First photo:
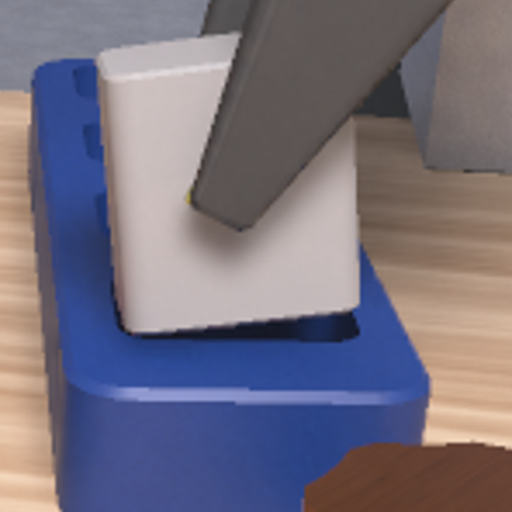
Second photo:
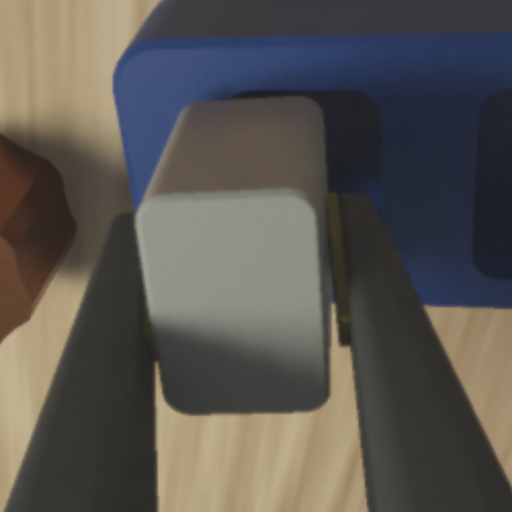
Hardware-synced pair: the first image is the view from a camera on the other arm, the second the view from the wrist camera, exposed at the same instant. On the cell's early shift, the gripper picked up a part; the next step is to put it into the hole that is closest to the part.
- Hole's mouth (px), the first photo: [231, 306]
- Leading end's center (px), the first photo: [234, 302]
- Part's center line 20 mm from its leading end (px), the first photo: [224, 145]
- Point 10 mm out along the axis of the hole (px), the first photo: [238, 233]
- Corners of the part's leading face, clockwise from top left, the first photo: [119, 294], [331, 270], [359, 312], [131, 337]
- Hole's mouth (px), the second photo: [305, 188]
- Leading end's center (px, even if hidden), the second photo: [257, 195]
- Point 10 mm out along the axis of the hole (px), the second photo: [296, 227]
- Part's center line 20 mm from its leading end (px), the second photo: [245, 262]
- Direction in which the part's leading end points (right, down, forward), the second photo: [0.06, -0.45, 0.89]
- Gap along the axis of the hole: 3 mm
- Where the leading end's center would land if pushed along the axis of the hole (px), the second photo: [260, 183]
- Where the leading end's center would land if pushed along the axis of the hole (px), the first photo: [232, 326]

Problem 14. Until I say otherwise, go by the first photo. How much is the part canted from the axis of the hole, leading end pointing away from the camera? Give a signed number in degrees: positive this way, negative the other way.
-5

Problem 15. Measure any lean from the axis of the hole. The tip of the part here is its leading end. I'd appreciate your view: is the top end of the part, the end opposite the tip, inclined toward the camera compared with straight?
No

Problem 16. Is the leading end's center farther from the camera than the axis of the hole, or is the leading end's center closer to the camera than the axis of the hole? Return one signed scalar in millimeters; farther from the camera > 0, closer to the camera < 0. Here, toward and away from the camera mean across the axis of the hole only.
-6

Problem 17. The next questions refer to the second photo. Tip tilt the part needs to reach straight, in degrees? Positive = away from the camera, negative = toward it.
-9°

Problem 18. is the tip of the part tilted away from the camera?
yes
